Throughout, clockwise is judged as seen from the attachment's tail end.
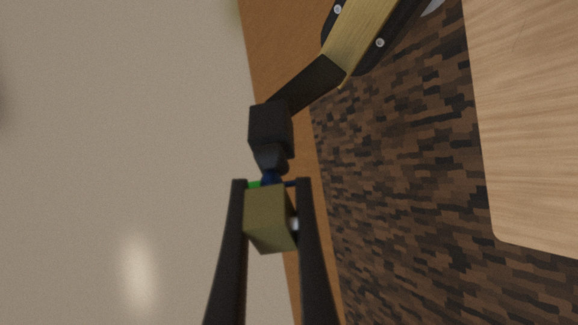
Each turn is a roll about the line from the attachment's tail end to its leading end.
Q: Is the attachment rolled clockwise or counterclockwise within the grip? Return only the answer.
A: counterclockwise

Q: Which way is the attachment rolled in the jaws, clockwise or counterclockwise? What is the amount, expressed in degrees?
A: 13.3° counterclockwise
